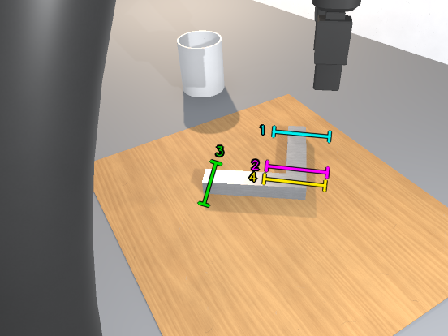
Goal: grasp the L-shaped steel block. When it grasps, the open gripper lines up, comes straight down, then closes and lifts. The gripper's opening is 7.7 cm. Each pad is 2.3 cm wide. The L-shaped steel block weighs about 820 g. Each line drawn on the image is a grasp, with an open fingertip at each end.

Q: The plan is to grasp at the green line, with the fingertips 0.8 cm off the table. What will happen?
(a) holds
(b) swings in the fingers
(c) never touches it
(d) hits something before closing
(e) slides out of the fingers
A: b
